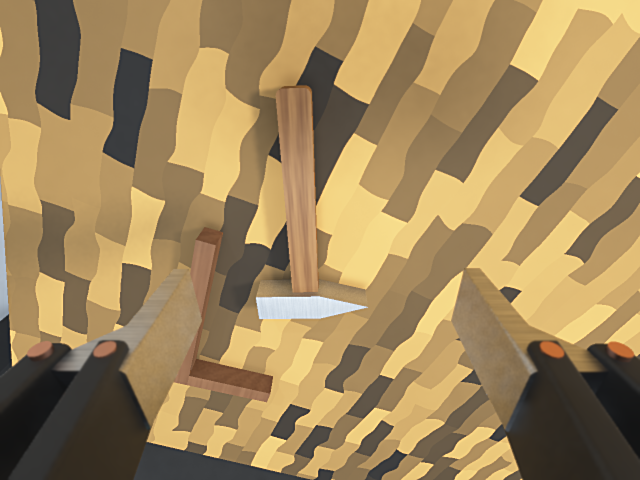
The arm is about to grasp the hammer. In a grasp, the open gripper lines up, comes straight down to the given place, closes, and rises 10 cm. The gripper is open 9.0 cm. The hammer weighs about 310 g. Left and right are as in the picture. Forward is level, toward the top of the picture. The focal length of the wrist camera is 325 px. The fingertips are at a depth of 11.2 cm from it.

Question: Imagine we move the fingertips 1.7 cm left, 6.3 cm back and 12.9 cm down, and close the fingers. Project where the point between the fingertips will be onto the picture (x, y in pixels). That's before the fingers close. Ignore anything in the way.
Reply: (302, 253)

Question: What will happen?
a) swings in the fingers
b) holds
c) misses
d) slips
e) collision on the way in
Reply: b

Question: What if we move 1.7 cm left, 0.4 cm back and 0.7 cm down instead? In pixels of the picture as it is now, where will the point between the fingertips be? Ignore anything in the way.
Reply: (278, 292)

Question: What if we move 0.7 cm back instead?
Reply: (325, 311)

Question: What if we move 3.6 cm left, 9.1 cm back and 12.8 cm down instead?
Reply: (280, 282)

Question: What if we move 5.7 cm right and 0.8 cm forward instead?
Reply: (498, 278)

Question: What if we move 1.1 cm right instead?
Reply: (356, 296)

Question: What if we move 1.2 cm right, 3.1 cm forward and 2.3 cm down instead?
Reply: (359, 186)

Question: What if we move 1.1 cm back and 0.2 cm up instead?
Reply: (325, 322)

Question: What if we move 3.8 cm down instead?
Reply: (325, 241)
